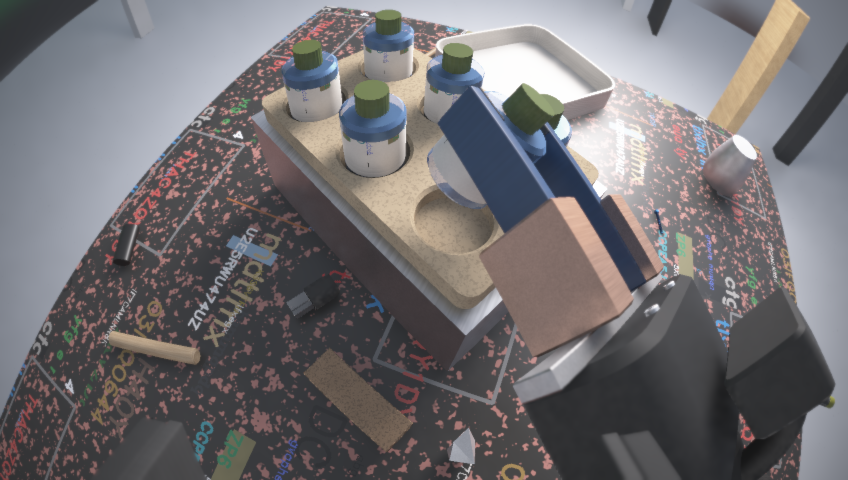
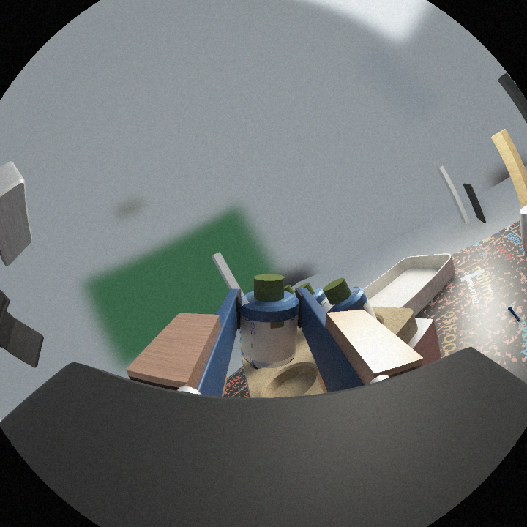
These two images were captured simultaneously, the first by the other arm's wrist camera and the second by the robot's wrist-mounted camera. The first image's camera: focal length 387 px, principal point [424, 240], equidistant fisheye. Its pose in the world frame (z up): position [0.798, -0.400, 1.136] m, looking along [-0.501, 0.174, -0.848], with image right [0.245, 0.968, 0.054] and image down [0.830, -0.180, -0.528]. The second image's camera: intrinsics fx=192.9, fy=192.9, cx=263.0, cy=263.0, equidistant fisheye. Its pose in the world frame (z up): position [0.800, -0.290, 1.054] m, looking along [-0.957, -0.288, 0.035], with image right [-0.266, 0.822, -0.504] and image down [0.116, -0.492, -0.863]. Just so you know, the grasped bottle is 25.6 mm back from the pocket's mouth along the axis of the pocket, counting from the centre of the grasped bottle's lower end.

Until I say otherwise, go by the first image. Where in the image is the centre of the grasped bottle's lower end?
[456, 179]
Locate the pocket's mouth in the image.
[454, 216]
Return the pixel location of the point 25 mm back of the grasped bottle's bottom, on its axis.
[492, 143]
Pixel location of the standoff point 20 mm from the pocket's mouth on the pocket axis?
[460, 191]
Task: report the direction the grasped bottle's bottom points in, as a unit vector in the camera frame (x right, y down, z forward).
[-0.56, 0.52, 0.65]
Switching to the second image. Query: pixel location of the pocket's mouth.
[288, 382]
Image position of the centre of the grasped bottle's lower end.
[268, 353]
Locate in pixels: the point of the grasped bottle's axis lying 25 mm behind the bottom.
[269, 321]
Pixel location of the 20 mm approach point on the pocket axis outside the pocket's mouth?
[274, 361]
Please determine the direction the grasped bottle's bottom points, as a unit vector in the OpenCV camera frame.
[0.01, 0.99, 0.15]
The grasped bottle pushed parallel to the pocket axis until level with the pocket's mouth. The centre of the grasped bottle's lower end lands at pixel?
[286, 380]
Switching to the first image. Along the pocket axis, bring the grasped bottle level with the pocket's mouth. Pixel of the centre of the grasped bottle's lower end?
[450, 212]
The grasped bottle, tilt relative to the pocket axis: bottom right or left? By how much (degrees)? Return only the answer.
29 deg left
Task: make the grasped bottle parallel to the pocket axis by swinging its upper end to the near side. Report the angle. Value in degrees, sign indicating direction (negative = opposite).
13
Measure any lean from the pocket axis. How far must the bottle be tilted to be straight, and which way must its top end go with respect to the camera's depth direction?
13 degrees, top end toward the camera
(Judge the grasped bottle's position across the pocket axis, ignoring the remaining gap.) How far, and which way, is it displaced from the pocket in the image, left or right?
3 mm left
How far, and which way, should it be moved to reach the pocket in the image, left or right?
3 mm right
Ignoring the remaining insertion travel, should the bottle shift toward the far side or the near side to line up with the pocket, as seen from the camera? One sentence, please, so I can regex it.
It should shift toward the near side.
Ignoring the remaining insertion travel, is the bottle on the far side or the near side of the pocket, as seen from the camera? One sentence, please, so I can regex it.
It is on the far side.
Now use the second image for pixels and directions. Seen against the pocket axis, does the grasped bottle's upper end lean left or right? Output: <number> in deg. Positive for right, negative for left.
26
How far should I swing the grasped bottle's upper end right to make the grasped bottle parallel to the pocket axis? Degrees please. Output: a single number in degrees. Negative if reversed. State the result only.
-26
